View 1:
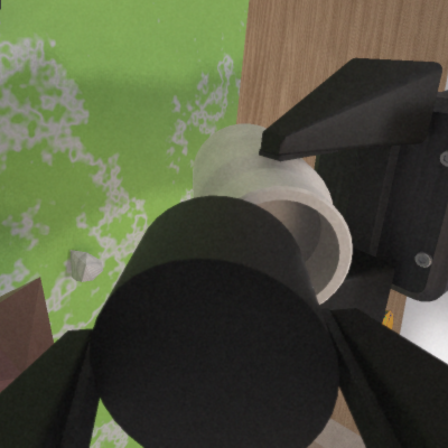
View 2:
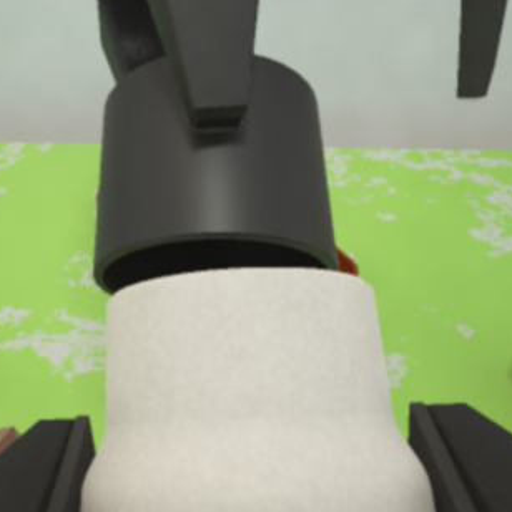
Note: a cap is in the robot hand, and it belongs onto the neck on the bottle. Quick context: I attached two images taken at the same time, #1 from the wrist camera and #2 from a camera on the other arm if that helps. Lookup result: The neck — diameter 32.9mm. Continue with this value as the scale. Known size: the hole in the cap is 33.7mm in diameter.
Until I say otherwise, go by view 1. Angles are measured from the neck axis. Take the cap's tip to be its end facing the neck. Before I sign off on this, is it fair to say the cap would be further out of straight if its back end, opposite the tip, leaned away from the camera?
No
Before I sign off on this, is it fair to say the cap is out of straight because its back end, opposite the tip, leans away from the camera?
No
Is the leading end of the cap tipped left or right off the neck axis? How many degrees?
Right, 5 deg
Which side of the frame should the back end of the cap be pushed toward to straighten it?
Right
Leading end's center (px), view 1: (217, 276)
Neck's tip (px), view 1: (278, 256)
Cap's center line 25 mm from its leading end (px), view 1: (209, 353)
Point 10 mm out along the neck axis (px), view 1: (288, 279)
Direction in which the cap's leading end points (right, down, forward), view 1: [0.17, -0.23, 0.96]
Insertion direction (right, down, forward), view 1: [0.06, -0.26, 0.96]
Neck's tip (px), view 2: (237, 297)
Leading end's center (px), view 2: (214, 281)
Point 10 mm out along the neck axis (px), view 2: (231, 222)
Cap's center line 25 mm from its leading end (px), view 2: (210, 140)
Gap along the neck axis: 5.2 mm
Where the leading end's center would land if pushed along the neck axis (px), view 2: (216, 316)
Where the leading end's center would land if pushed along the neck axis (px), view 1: (216, 264)
